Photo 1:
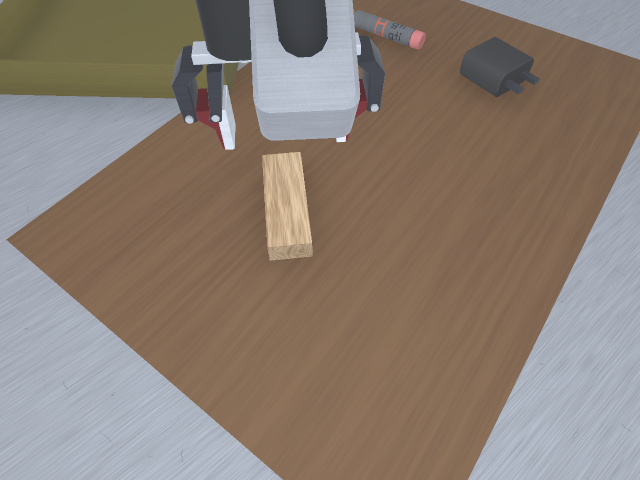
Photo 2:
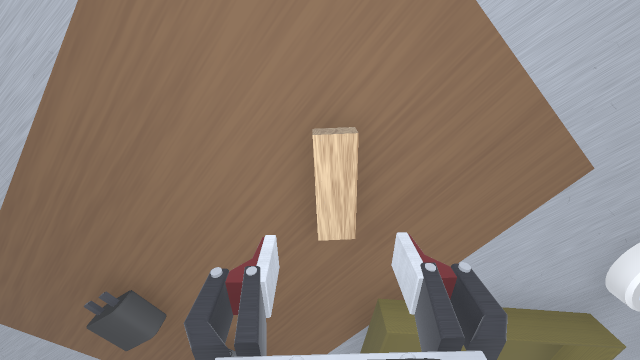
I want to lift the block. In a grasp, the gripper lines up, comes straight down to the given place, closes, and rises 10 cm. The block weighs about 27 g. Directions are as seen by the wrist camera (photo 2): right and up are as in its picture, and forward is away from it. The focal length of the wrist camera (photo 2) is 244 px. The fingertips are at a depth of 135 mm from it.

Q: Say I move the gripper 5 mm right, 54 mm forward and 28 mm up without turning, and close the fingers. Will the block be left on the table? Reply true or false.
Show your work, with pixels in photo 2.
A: Open fingertips: [295, 195] and [378, 193]
Their height above the table: 9 mm
Way in: clear.
The fingers overlap it by 8 mm from their tips.
Width at the pads: 30 mm
Once gripped, the pads press on it head-on.
Weight: about 27 g
Center of mass: [335, 187], 6 mm horizontally from the middle of where it's gripped
The pads can hold that.
Answer: false
